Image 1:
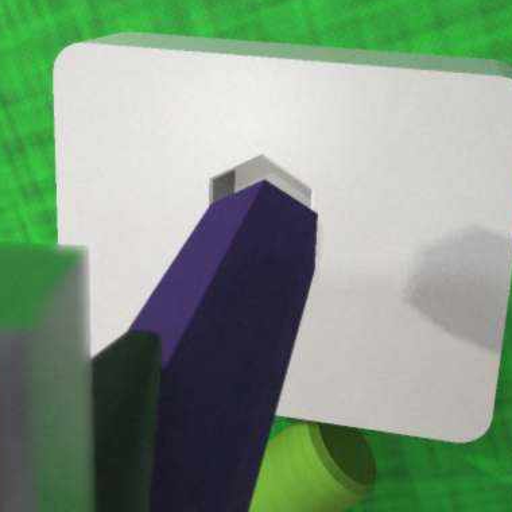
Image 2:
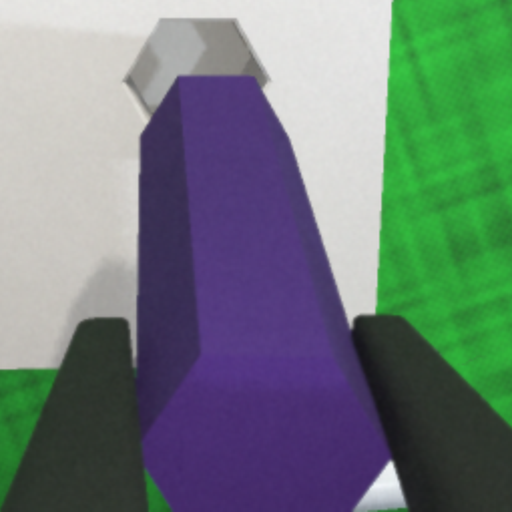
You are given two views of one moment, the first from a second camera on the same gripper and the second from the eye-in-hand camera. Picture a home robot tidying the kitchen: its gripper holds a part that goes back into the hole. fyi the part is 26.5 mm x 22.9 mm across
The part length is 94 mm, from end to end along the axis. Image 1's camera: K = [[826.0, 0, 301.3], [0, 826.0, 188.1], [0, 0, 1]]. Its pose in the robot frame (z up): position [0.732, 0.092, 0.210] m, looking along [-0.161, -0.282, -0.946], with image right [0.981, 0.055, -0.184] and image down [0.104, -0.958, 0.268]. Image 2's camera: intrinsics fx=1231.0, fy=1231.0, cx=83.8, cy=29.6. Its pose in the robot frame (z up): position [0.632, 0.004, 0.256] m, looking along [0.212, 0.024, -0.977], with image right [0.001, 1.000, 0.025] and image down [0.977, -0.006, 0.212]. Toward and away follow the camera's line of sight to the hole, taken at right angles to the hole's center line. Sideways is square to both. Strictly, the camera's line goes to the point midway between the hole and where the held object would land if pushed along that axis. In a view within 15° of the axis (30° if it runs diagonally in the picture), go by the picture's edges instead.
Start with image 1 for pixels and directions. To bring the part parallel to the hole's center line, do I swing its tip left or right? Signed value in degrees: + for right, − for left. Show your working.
Tip at (263, 237)
50 mm back along its center line: (206, 364)
If it were straight, that would be at (189, 341)
The difference has a component of 15.3 px right
At about 6.17 px/mm, that's 15.3 / 6.17 = 2.5 mm
Its back end leans asin(2.5 / 50) = 3° that way, so its tip points left
Answer: 3
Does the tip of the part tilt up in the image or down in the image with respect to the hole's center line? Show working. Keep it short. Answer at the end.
Tip at (263, 237)
50 mm back along its center line: (206, 364)
If it were straight, that would be at (189, 341)
The difference has a component of 22.3 px down in the image
At about 5.81 px/mm, that's 22.3 / 5.81 = 3.8 mm
Its back end leans asin(3.8 / 50) = 4° that way, so its tip points up in the image
Answer: up
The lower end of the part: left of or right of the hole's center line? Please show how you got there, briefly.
Tip at (263, 237), hole at (260, 213)
Gap along the axis ≈ 18.7 mm
Pushed straight in, it lands at (281, 211)
Its miss has a component of 21.2 px right
Scale that way ≈ 4.16 px/mm
Offset = 21.2 / 4.16 = 5.1 mm
Answer: right
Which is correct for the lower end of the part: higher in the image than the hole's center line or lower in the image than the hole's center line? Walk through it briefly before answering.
Tip at (263, 237), hole at (260, 213)
Gap along the axis ≈ 18.7 mm
Pushed straight in, it lands at (281, 211)
Its miss has a component of 3.2 px up in the image
Scale that way ≈ 4.06 px/mm
Offset = 3.2 / 4.06 = 0.8 mm
Answer: higher
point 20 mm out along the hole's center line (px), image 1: (238, 241)
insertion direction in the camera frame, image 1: [0.18, -0.27, 0.95]
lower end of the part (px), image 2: (214, 137)
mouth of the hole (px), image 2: (196, 82)
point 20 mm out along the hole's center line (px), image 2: (209, 111)
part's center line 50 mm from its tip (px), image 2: (233, 263)
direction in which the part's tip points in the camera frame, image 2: [0.05, -0.26, 0.96]
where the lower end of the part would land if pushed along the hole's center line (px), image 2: (201, 108)
